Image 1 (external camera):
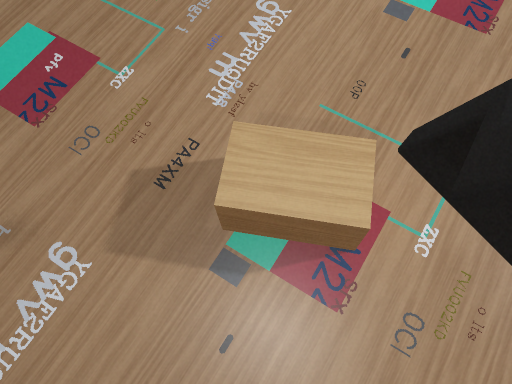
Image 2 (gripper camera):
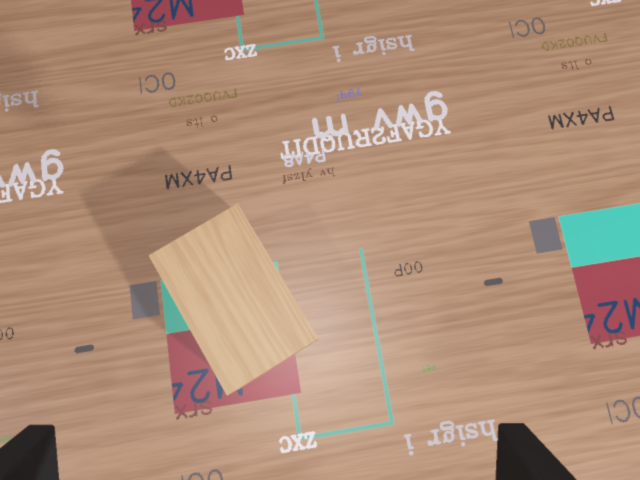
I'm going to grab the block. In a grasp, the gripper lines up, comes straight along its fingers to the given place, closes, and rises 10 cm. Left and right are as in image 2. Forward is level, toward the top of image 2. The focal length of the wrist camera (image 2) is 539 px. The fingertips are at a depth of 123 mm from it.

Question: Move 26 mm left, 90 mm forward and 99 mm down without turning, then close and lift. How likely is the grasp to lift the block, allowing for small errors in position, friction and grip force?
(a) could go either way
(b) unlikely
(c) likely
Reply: b

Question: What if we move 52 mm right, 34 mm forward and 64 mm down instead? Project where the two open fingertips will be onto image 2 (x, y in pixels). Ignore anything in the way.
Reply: (297, 330) and (577, 329)

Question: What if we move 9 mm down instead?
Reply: (76, 462) and (483, 460)

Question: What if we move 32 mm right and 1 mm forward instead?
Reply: (198, 466) and (634, 465)

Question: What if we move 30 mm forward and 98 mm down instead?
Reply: (176, 342) and (416, 341)

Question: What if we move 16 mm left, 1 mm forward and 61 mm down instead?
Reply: (97, 425) and (391, 424)
